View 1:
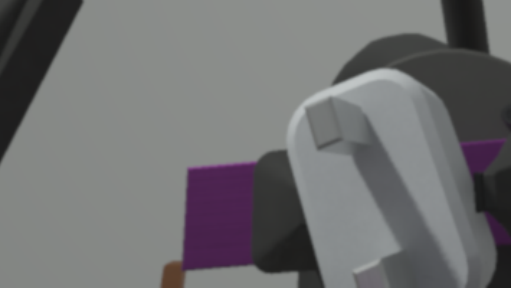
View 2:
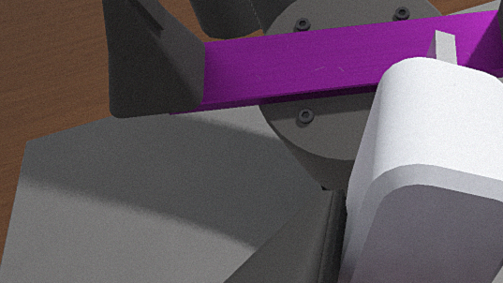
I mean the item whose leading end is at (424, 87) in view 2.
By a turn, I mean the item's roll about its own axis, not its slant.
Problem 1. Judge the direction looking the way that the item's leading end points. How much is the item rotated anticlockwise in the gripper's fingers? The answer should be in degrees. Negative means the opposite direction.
-17

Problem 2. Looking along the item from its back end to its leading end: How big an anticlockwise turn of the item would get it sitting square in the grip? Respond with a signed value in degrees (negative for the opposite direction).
+17

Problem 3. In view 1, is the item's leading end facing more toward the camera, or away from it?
Toward
